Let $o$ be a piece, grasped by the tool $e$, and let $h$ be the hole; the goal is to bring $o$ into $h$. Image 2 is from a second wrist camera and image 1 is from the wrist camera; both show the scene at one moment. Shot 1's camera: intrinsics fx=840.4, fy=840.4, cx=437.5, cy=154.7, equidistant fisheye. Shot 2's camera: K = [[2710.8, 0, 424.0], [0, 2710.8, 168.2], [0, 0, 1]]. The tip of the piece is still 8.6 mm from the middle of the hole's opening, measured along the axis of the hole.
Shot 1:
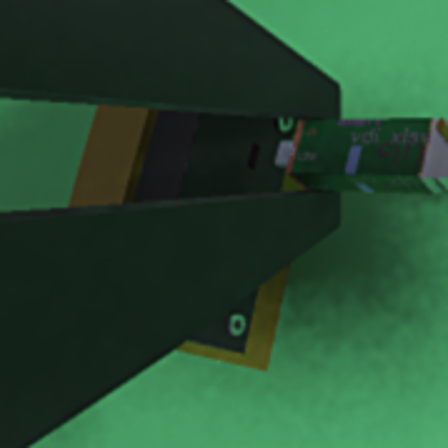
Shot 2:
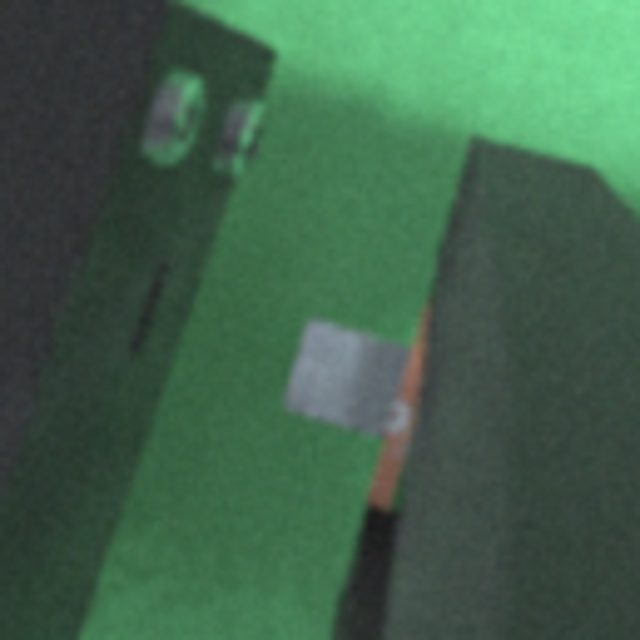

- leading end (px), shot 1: [280, 154]
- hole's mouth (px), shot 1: [253, 156]
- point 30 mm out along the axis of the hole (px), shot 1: [371, 157]
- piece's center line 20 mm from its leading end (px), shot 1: [368, 155]
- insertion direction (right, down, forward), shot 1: [-0.85, 0.00, 0.52]
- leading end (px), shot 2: [297, 363]
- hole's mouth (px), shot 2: [149, 308]
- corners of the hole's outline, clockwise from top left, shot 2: [160, 261], [170, 262], [139, 353], [128, 354]
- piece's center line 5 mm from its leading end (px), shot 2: [389, 391]
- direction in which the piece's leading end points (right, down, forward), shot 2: [-0.96, -0.29, 0.03]
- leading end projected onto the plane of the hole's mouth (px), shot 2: [143, 309]
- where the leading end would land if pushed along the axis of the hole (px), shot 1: [249, 154]

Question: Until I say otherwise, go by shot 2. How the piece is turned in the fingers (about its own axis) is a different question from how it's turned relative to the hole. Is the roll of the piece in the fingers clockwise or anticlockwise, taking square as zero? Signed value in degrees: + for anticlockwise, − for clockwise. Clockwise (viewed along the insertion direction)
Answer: -26

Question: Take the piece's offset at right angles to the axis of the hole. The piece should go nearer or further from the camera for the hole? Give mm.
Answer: Further, 1.3 mm.

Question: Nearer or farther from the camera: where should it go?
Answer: farther

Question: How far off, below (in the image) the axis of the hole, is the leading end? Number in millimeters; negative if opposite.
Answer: 0.2
